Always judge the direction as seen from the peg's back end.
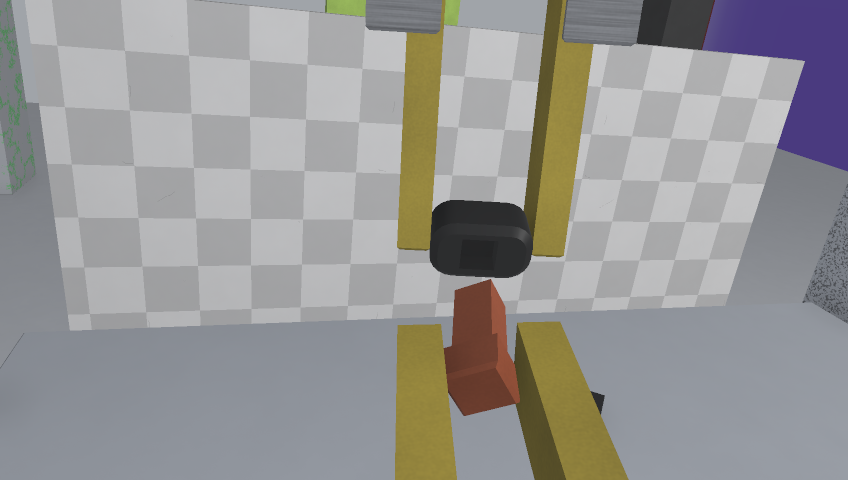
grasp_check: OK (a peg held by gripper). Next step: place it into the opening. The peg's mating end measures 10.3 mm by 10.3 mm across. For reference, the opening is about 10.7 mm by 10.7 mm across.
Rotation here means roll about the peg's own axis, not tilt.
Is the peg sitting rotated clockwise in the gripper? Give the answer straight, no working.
no

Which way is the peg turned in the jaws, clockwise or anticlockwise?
anticlockwise
